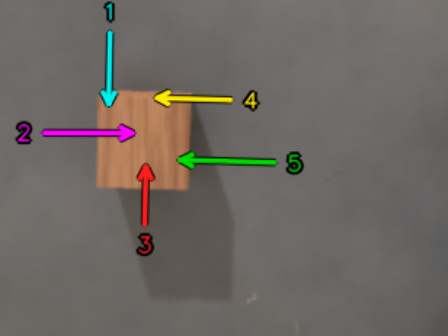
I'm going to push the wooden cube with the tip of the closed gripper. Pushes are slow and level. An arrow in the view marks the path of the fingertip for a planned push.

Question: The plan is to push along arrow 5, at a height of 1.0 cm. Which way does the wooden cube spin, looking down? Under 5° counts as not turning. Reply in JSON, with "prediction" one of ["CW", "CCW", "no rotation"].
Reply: {"prediction": "CW"}
